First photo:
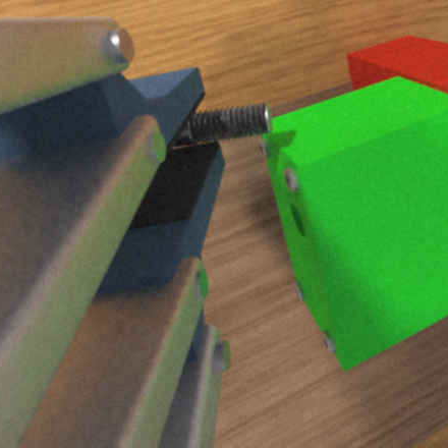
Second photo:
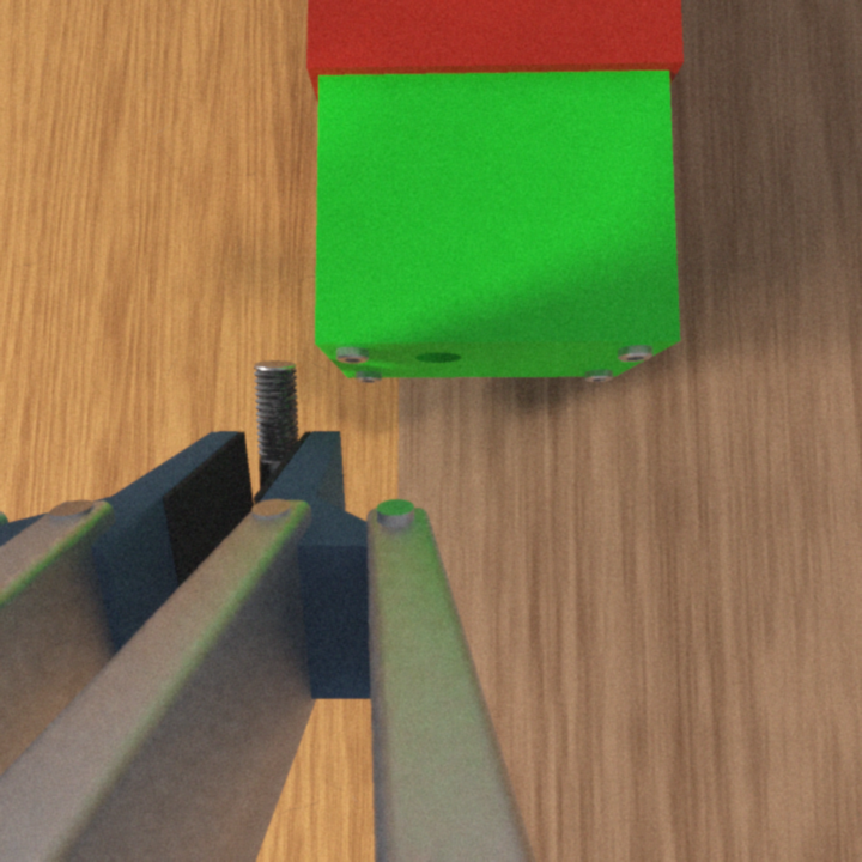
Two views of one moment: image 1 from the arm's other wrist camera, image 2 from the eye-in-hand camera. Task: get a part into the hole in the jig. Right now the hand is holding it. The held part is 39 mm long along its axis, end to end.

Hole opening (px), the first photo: x=297, y=219
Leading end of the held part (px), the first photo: x=270, y=117
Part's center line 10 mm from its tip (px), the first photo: x=228, y=123
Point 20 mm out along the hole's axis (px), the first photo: x=223, y=250
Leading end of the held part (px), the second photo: x=275, y=363
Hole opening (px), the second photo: x=438, y=357
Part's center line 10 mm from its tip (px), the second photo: x=277, y=415
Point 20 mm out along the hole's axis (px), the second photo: x=438, y=463
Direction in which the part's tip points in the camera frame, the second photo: [0.05, -0.95, -0.29]
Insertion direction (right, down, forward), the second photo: [0.00, -1.00, 0.08]
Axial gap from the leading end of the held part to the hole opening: 2 mm
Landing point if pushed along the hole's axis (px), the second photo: x=275, y=355
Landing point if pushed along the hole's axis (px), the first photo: x=276, y=115
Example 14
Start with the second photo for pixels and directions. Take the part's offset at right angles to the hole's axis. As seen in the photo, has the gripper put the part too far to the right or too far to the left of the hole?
It has put it too far to the left.
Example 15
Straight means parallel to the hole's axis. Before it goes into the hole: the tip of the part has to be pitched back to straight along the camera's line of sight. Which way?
Away from the lens
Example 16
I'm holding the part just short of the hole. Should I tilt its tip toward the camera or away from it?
Away from the camera.
